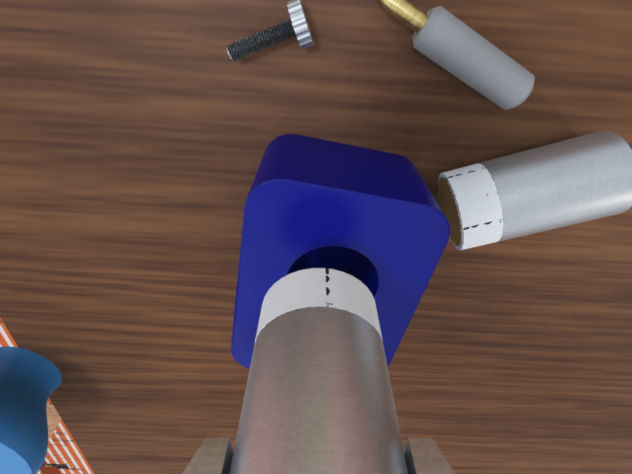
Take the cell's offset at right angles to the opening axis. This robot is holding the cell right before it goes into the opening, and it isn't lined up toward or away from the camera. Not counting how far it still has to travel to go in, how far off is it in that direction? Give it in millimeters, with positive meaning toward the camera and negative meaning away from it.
+10.5 mm
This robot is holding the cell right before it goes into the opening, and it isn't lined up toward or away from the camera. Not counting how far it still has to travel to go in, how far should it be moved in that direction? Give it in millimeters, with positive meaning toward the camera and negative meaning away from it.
-10.5 mm
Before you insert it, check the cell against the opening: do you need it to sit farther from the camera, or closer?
Farther
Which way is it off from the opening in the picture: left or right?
Left
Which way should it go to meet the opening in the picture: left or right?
Right
